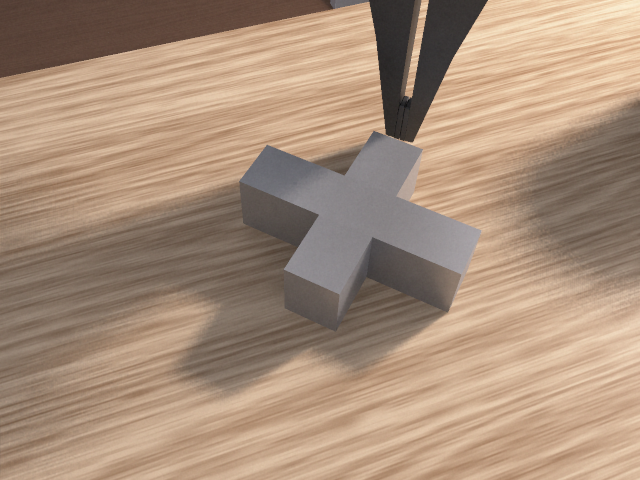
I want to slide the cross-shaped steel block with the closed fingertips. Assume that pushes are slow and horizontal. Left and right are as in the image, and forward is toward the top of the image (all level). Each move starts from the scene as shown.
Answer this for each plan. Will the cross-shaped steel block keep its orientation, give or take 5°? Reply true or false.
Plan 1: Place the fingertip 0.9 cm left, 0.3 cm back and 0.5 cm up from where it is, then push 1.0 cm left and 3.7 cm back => true
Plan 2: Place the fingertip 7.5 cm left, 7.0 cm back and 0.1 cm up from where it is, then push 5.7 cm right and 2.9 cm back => false
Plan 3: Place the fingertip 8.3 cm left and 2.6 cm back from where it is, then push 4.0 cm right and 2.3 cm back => true
